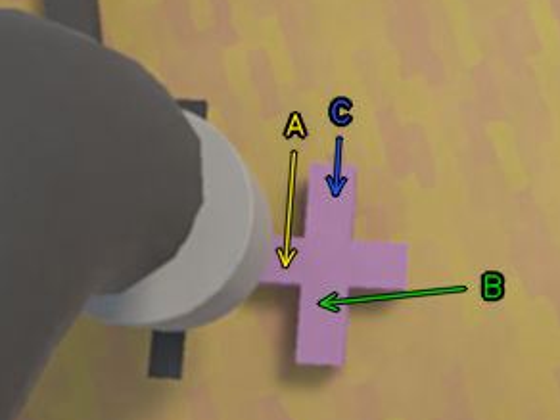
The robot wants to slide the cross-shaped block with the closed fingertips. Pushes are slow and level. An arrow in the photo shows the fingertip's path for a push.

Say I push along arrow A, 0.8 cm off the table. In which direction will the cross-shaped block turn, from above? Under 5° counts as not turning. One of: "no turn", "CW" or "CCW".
CCW
